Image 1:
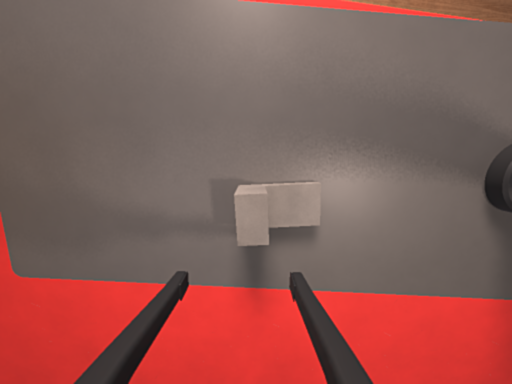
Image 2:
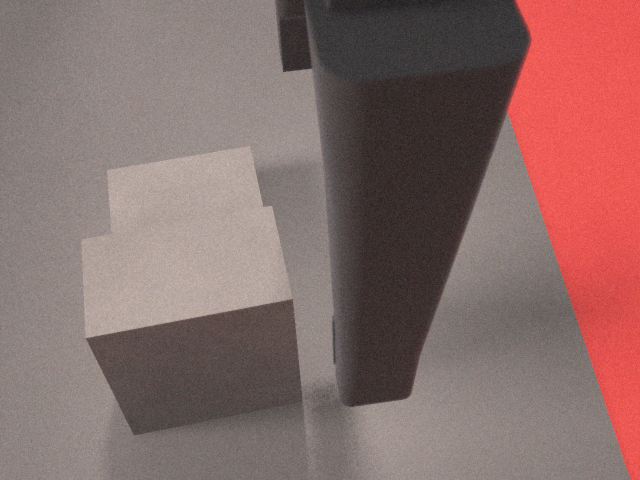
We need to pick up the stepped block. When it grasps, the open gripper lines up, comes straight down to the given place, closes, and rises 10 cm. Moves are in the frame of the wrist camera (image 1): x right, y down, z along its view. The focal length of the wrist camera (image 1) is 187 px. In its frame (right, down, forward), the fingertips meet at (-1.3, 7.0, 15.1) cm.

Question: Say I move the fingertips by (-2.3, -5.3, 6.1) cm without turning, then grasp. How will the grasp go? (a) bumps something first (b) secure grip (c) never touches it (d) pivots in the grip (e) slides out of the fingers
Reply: a

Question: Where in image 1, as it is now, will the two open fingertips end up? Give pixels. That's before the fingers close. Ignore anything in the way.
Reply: (187, 206) and (259, 207)
